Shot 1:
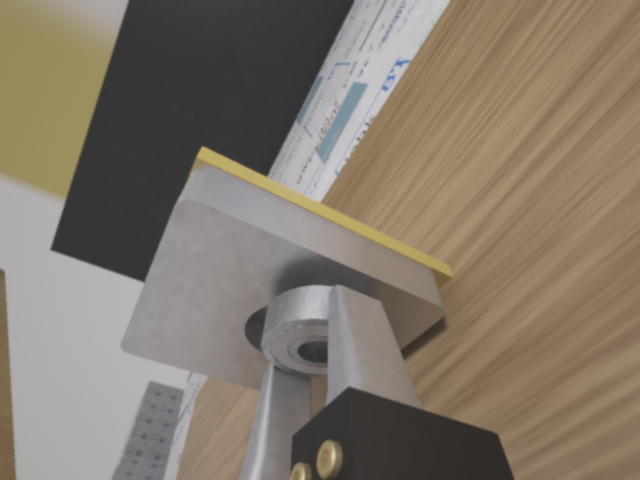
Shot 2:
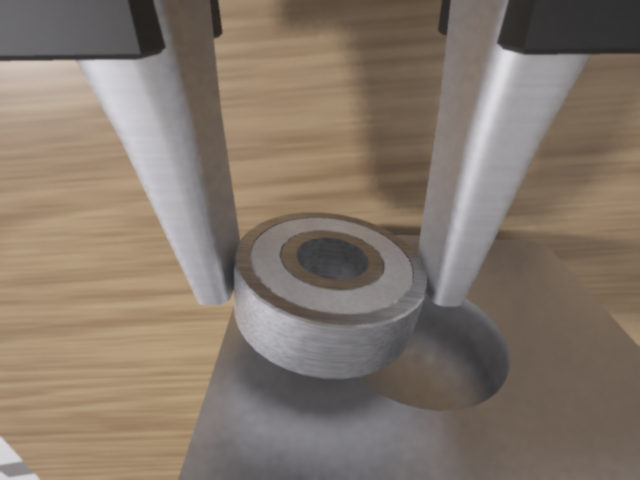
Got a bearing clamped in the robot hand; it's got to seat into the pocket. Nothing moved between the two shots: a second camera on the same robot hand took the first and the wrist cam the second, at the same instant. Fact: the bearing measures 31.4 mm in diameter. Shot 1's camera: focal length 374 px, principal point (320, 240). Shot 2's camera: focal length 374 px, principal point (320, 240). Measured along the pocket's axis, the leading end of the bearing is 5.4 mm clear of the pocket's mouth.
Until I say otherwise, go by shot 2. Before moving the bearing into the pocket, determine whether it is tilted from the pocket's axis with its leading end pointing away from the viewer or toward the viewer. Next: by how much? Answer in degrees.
Toward, 1°
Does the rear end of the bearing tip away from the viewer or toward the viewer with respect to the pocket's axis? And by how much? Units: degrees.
Away, 1°
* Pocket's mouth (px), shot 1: (293, 334)
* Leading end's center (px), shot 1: (321, 319)
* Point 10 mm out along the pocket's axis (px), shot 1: (291, 362)
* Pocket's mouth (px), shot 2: (417, 332)
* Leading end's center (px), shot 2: (324, 304)
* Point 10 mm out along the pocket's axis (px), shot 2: (427, 289)
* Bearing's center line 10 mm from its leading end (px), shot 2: (332, 258)
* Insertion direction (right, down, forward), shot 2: [-0.04, 0.85, 0.53]
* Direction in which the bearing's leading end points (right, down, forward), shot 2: [-0.12, 0.84, 0.52]
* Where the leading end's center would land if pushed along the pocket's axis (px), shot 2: (323, 326)
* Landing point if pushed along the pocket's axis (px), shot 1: (321, 304)
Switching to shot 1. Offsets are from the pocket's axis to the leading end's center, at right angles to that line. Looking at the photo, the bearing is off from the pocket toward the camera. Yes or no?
Yes
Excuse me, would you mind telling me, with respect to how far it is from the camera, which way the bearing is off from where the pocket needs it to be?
Too near the camera
